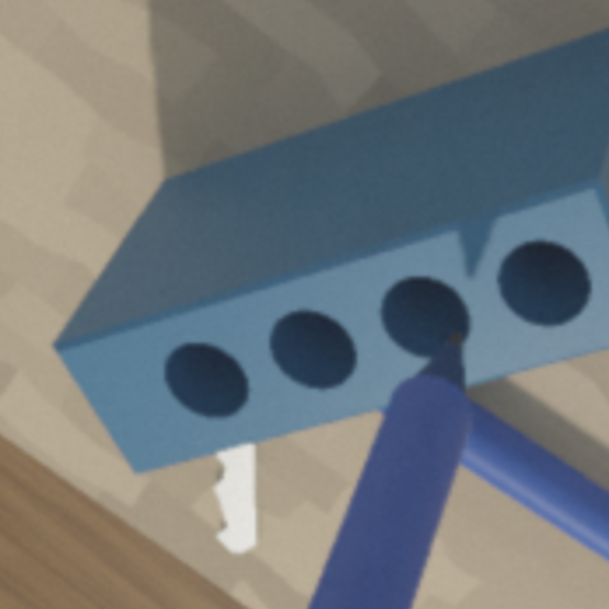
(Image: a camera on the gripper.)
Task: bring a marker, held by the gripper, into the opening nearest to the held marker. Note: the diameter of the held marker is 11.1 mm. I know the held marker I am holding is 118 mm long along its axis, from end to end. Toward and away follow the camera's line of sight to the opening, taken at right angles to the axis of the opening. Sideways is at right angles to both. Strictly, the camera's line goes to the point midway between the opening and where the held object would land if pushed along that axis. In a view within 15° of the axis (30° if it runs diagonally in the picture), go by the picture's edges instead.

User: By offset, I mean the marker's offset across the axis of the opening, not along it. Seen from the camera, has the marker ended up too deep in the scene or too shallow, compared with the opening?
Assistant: Too shallow
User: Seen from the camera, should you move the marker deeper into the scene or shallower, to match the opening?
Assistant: Deeper
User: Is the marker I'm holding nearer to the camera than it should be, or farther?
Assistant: It's nearer than it should be.
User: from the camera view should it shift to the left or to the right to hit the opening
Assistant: to the left
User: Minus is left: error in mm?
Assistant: 5.1 mm
